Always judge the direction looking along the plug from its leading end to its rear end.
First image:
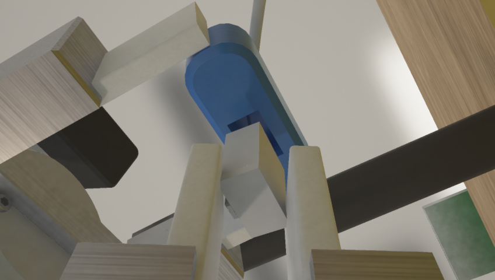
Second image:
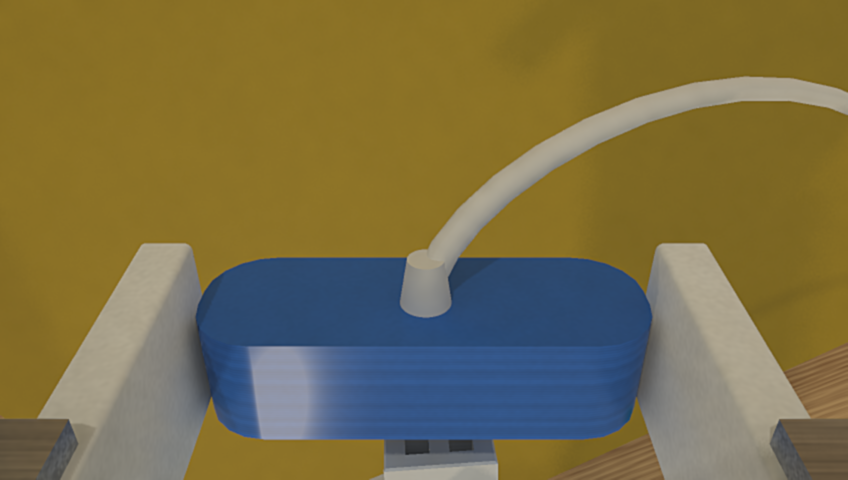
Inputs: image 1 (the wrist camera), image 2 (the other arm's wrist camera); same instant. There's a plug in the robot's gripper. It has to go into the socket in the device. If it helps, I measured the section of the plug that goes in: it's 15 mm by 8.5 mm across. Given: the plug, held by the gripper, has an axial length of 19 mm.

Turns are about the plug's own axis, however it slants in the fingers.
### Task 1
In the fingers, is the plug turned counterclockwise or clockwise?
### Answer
clockwise

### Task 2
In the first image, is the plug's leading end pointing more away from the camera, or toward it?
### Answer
away
